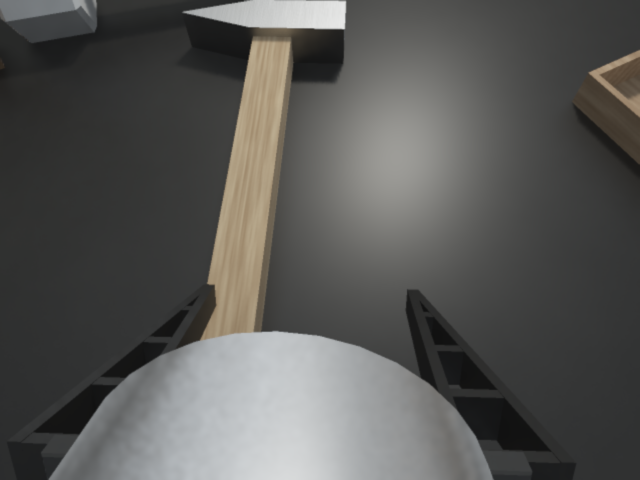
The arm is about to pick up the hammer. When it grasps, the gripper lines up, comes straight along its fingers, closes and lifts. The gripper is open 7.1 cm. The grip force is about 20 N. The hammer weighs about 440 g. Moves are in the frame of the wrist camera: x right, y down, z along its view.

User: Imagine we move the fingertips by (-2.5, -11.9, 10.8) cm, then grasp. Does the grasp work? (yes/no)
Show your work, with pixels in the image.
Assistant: Open fingertips: (211, 73) and (331, 74)
Their height above the table: 0.9 cm
Way in: clear.
The fingers overlap it by 2.0 cm from their tips.
Width at the pads: 2.2 cm
Once gripped, the pads press on it head-on.
Weight: about 440 g
Center of mass: (277, 50)
The pads can hold that.
Answer: yes

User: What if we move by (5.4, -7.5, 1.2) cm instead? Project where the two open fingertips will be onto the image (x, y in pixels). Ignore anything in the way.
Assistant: (358, 102) and (538, 104)

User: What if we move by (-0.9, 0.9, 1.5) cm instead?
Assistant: (202, 312) and (377, 317)

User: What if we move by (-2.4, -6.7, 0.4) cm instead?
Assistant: (154, 117) and (340, 119)

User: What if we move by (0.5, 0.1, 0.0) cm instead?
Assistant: (228, 298) and (419, 303)

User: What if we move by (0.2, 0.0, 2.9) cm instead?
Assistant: (233, 287) and (398, 291)
